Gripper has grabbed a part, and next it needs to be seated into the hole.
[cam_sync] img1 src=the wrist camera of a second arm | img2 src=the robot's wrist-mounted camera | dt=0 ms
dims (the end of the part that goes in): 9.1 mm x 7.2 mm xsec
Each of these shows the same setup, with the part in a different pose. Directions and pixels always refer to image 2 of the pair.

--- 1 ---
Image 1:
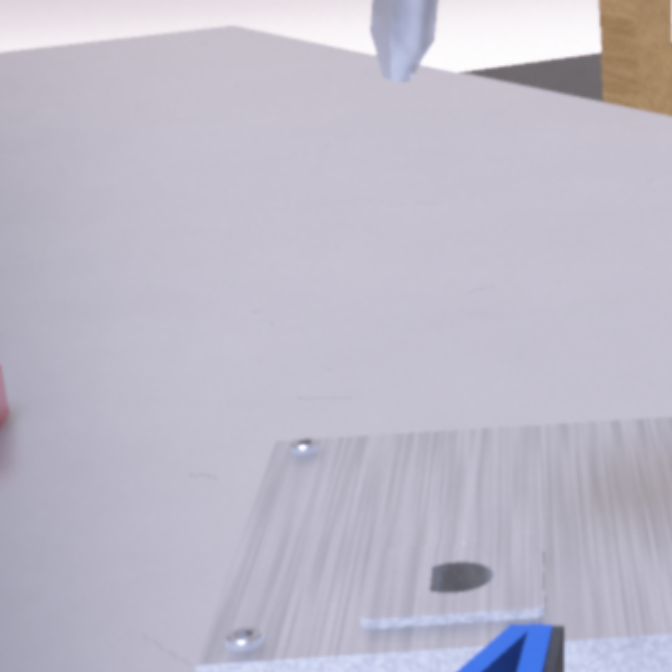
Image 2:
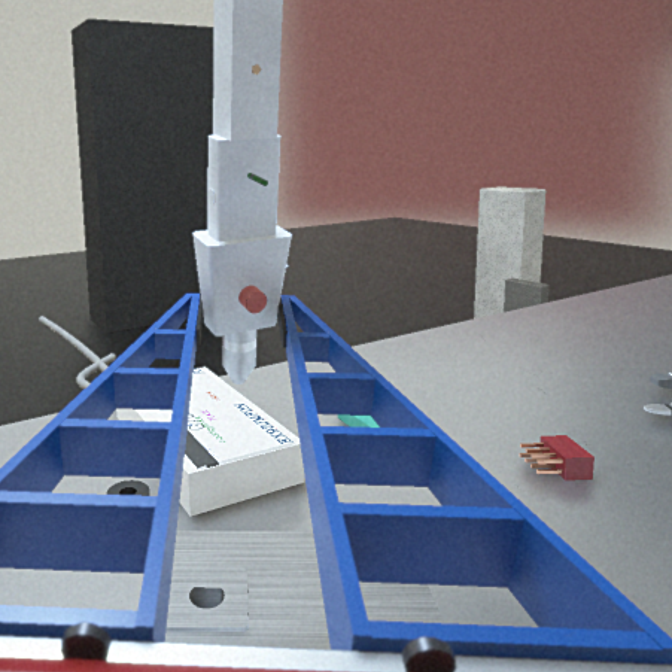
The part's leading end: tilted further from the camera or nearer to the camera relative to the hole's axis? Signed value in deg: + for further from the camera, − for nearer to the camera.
10
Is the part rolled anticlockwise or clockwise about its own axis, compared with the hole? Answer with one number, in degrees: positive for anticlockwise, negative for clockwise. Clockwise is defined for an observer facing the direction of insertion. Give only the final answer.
24
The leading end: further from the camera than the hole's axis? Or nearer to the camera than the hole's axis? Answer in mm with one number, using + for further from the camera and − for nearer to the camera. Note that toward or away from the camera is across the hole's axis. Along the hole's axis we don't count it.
2
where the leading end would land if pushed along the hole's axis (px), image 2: (243, 588)

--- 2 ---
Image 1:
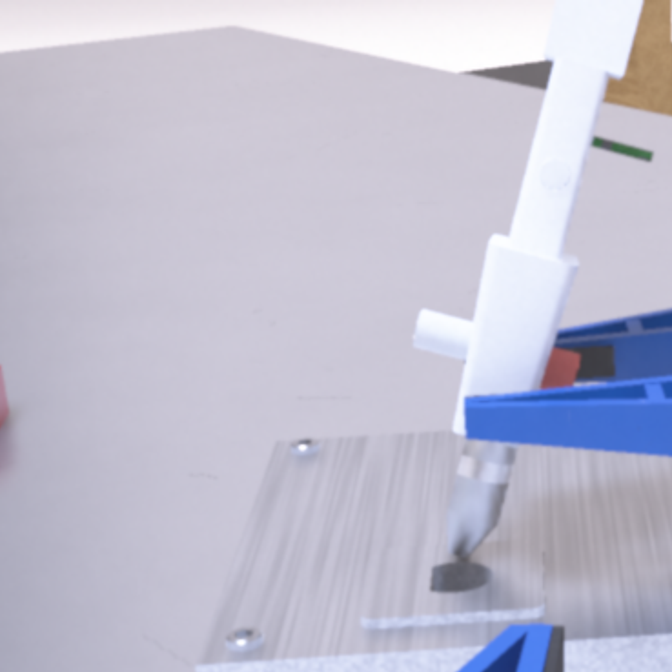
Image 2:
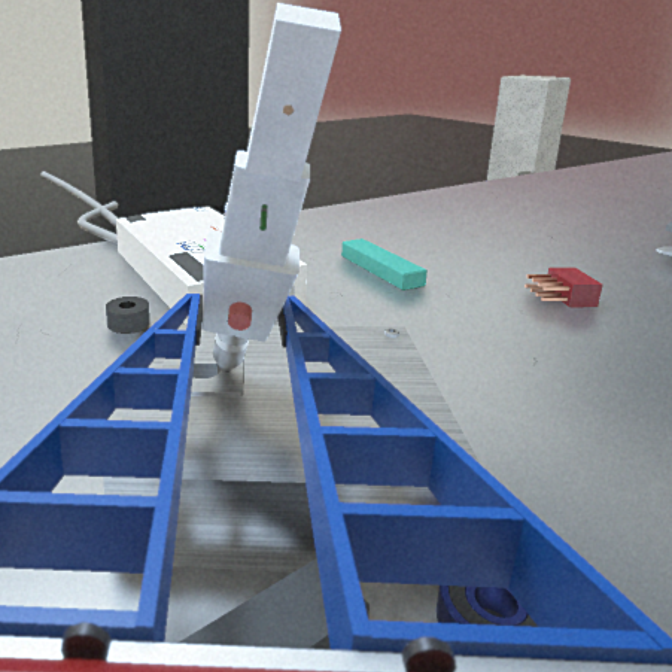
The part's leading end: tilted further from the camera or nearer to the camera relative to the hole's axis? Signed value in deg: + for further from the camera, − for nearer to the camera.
19
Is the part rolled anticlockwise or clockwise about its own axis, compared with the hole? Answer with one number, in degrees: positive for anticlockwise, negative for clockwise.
-2
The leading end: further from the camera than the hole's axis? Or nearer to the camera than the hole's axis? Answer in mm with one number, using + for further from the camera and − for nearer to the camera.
0
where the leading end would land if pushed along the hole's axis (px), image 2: (225, 369)

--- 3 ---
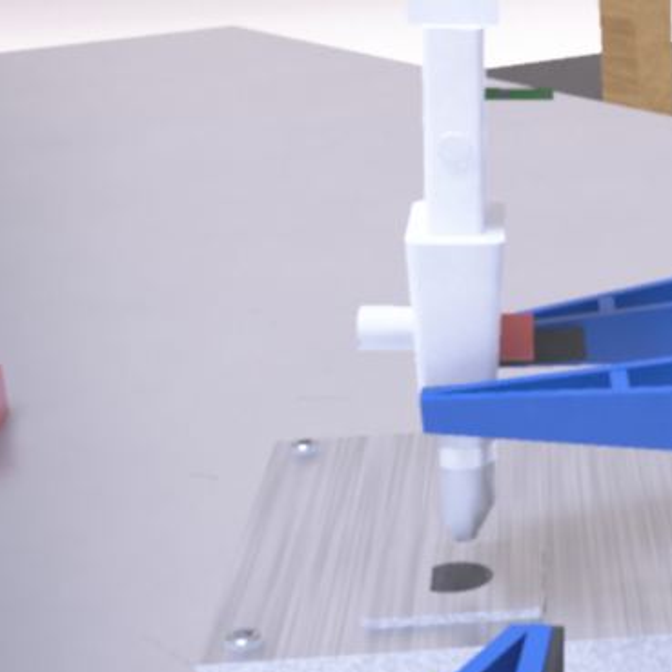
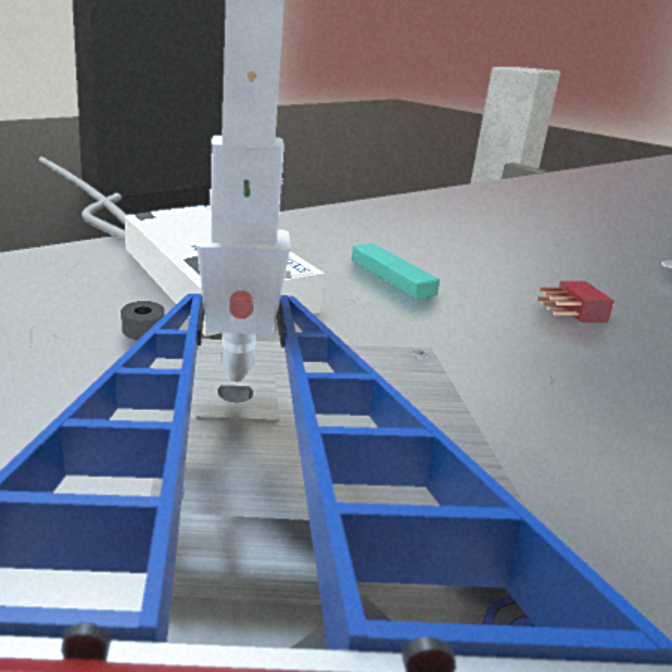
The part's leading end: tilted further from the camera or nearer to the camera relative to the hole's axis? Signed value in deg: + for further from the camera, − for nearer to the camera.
4
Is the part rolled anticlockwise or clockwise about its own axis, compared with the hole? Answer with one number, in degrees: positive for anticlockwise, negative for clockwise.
0
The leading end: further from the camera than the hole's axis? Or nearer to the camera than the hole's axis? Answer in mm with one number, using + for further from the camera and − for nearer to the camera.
-1
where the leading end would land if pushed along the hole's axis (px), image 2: (236, 394)
